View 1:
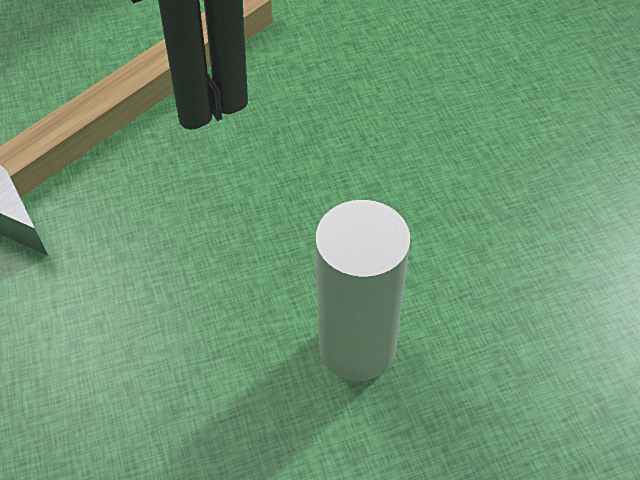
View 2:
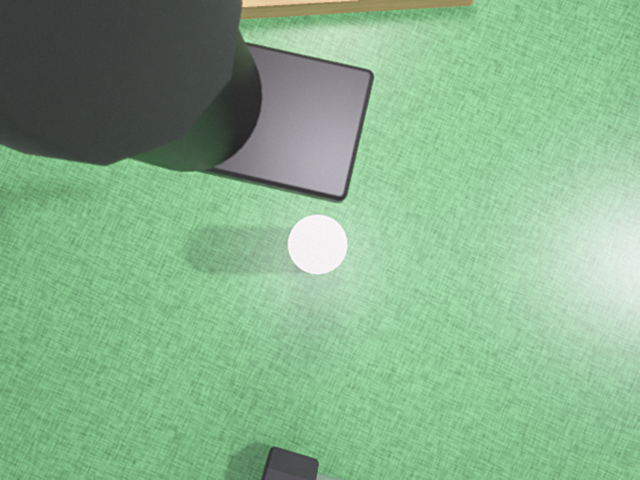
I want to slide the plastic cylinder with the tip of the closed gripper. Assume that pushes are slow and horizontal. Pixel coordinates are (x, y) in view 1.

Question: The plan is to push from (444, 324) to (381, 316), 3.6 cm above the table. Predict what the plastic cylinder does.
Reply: It slides along, and stays upright.

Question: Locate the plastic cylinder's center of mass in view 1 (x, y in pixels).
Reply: (360, 297)
